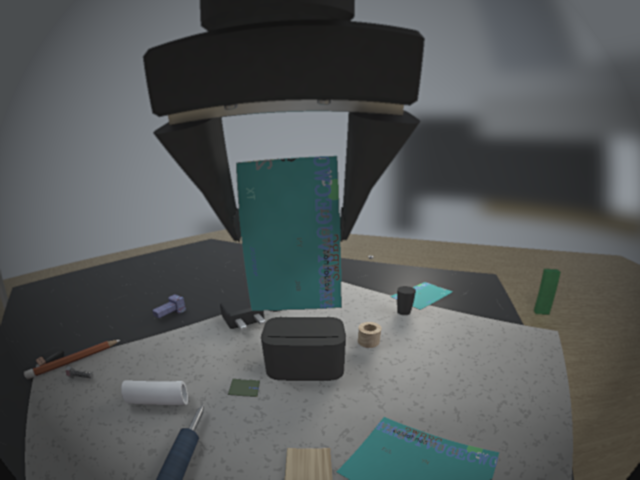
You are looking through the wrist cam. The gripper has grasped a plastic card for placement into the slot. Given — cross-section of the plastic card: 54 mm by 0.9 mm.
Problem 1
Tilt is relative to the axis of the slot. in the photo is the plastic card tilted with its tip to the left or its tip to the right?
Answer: right

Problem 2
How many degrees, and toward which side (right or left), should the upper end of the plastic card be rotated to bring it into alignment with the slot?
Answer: 2° to the right

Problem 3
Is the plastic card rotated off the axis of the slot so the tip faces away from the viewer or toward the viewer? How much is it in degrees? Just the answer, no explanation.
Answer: away, 1°

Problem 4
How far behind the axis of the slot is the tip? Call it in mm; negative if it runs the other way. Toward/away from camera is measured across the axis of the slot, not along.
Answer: -29.6

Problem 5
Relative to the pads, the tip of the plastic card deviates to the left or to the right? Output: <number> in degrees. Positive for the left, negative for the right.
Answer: -2

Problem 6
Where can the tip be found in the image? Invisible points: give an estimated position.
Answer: (296,309)

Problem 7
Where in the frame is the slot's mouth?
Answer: (302,337)

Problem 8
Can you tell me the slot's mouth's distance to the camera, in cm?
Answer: 19.4 cm

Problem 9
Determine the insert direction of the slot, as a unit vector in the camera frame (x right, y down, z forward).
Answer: [0.00, 0.99, 0.16]

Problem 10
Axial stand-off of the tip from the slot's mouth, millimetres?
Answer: 40.5 mm

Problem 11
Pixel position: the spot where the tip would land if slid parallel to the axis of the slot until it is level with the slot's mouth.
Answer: (299,361)
